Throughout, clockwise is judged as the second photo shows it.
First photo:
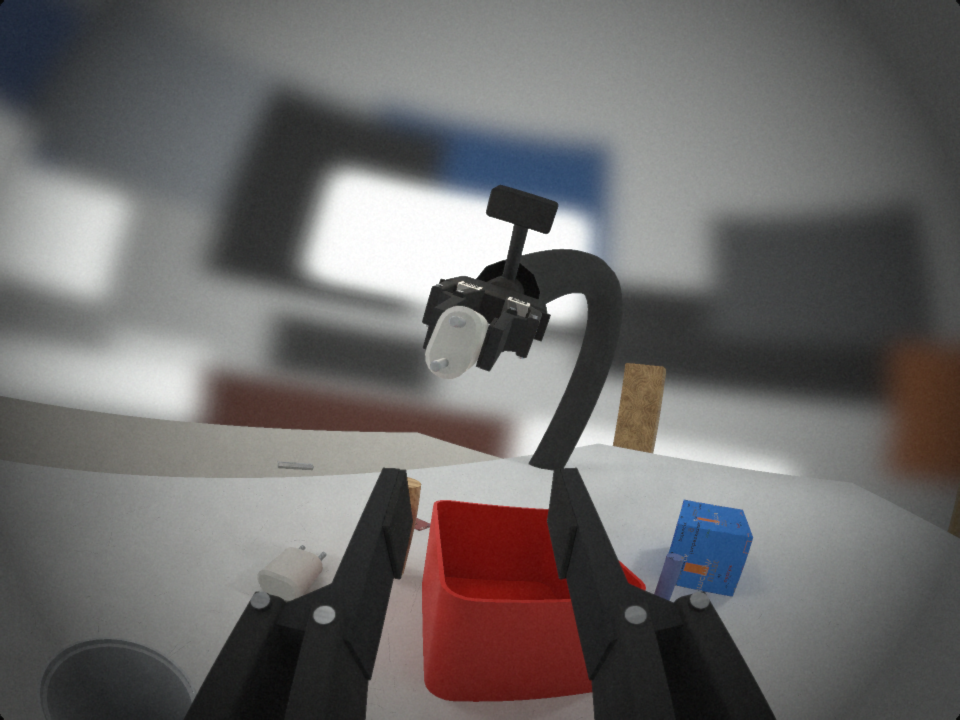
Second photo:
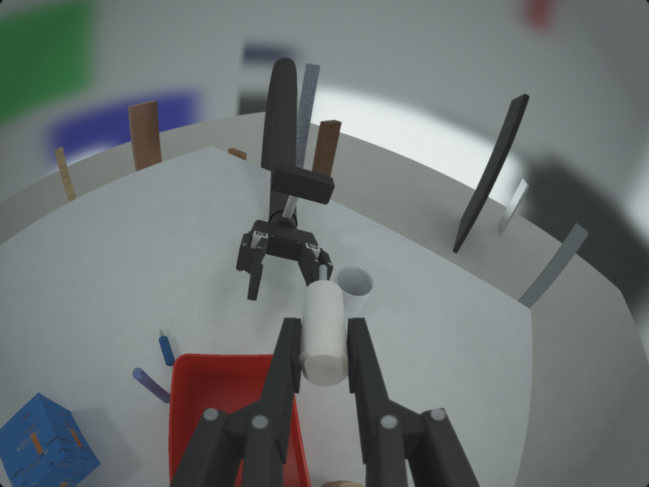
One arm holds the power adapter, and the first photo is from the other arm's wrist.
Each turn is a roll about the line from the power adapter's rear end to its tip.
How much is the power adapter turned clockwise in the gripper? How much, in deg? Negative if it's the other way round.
-5
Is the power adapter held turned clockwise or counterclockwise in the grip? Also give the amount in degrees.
counterclockwise, 5°
